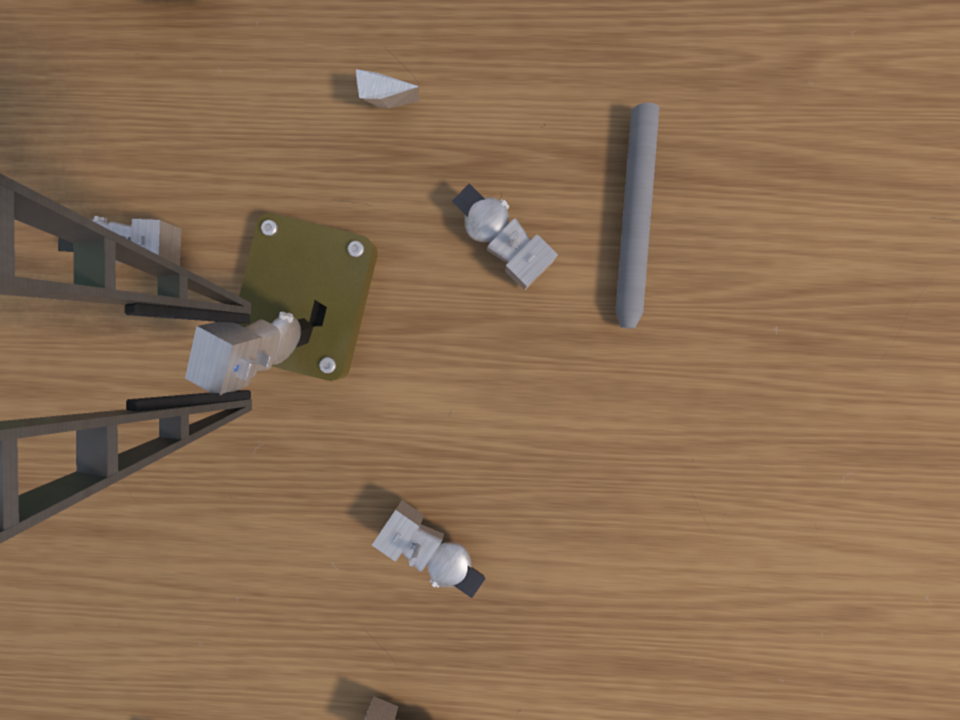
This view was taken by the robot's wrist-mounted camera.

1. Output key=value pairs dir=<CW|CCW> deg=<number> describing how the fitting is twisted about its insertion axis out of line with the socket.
dir=CW deg=12
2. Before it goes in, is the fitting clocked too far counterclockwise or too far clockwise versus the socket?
clockwise
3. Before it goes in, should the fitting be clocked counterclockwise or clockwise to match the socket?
counterclockwise
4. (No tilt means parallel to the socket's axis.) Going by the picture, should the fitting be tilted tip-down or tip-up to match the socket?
tip-down
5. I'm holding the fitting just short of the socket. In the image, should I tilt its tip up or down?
Down
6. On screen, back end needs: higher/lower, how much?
Higher, 15°
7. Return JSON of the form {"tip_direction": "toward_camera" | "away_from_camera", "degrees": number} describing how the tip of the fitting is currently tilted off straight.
{"tip_direction": "toward_camera", "degrees": 9}
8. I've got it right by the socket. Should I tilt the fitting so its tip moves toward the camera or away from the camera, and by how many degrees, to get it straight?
Tip away from the camera, 9°
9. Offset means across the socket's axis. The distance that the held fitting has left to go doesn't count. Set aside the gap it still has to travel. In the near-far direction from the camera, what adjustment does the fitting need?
Move it farther from the camera.
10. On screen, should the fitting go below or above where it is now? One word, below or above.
above
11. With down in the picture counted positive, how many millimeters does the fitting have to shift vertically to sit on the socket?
-6.6 mm
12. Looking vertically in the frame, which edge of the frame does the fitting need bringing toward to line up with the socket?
The top edge
